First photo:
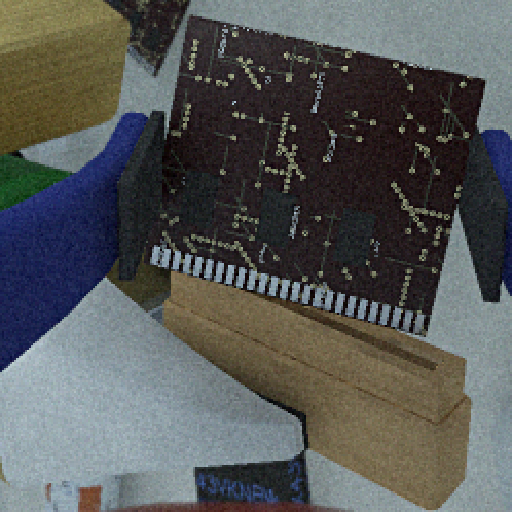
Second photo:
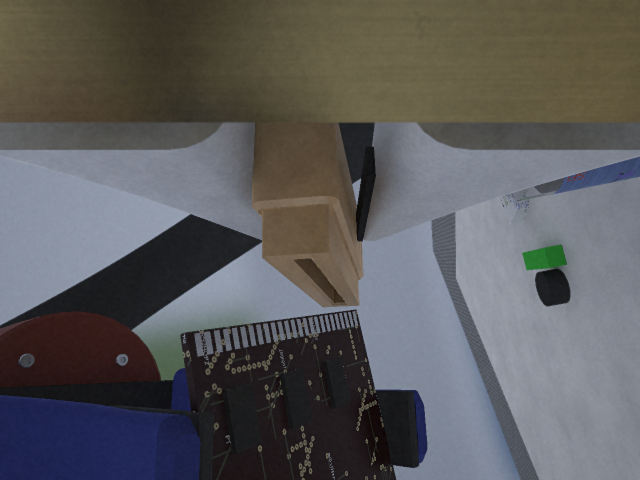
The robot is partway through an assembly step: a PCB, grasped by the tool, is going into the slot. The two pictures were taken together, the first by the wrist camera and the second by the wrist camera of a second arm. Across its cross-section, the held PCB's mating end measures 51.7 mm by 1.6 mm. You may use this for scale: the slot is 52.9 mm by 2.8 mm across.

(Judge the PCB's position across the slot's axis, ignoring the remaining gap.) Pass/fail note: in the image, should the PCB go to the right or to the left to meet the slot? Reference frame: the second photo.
To the right

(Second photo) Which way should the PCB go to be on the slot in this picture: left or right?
right

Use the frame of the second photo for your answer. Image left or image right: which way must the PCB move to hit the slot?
Image right

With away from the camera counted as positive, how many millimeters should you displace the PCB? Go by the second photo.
-1 mm

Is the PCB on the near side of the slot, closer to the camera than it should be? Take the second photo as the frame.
No

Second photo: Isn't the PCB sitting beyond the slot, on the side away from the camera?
Yes

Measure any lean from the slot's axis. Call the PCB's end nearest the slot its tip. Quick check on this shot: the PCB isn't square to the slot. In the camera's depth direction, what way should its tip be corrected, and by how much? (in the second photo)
Away from the camera, 3°

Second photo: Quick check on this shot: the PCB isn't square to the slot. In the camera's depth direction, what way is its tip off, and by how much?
Toward the camera, 3°

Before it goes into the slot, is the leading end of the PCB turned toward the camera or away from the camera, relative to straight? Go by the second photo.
toward

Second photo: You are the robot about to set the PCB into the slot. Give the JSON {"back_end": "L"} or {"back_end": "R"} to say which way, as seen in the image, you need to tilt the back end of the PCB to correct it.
{"back_end": "L"}

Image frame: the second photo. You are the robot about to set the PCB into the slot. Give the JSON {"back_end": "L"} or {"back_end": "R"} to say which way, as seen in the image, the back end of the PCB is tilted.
{"back_end": "R"}

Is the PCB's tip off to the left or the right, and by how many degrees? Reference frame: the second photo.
The left, 11°
